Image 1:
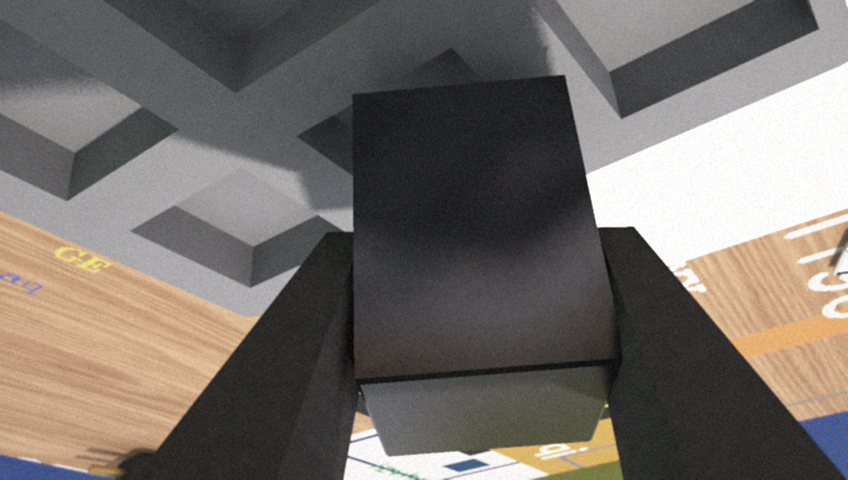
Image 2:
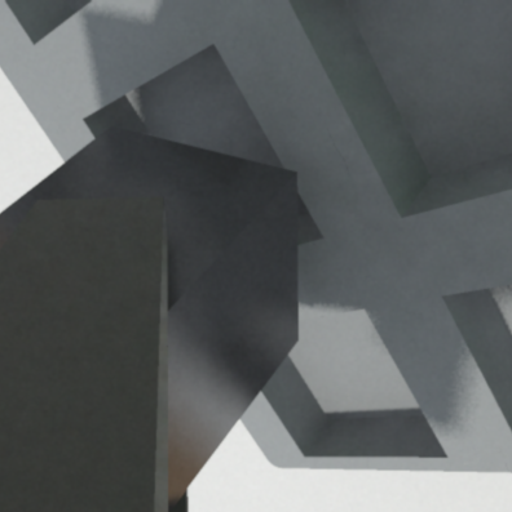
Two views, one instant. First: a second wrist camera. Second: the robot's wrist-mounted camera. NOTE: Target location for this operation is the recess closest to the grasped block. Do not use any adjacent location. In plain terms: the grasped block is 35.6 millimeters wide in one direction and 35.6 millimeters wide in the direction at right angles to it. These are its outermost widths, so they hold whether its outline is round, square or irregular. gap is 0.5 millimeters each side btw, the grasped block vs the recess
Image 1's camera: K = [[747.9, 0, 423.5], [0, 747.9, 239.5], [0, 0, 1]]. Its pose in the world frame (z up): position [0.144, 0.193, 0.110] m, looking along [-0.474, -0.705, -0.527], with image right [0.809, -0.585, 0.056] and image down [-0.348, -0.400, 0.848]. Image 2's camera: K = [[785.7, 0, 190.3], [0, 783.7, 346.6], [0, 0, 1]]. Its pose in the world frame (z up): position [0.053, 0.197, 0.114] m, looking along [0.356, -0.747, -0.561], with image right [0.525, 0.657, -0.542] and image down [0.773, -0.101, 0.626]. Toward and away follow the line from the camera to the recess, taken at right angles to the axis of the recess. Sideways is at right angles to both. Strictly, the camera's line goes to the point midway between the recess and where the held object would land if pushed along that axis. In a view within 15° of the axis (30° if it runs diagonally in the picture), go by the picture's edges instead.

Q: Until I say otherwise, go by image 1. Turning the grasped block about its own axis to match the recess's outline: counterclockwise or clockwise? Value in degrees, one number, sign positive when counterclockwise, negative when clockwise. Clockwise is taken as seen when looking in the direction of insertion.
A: 32

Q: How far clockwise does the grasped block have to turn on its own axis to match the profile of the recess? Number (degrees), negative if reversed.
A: -32

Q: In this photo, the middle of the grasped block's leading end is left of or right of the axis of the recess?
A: Right

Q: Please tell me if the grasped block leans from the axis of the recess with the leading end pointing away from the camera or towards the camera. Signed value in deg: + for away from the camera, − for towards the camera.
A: 0

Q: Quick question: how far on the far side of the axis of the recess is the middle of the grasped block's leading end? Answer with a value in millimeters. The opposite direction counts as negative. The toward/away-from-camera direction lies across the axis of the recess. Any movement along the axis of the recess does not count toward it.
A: -6

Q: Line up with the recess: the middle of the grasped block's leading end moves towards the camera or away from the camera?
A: Away

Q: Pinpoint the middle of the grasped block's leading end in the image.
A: (460, 148)

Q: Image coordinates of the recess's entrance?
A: (427, 143)

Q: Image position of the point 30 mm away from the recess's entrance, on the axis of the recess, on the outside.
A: (437, 274)

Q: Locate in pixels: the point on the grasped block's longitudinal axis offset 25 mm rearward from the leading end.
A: (473, 263)

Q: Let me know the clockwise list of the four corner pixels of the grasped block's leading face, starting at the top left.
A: (356, 93), (560, 74), (546, 193), (380, 207)

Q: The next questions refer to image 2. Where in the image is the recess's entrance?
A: (197, 175)

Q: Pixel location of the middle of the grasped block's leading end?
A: (209, 234)

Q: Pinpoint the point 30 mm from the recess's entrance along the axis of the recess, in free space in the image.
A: (95, 270)

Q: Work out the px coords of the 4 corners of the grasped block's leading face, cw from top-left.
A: (117, 128), (295, 172), (296, 334), (145, 281)

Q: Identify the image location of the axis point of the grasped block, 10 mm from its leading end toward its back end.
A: (178, 266)

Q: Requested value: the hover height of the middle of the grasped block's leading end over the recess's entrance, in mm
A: 7

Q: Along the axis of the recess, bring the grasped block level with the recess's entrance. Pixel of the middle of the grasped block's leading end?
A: (230, 213)

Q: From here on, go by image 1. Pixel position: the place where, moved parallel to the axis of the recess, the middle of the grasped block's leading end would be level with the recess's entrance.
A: (457, 119)

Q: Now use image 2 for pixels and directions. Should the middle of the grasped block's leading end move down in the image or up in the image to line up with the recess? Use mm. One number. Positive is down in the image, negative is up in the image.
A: -9

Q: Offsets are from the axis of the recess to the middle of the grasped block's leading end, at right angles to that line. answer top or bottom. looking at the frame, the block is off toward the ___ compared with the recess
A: bottom
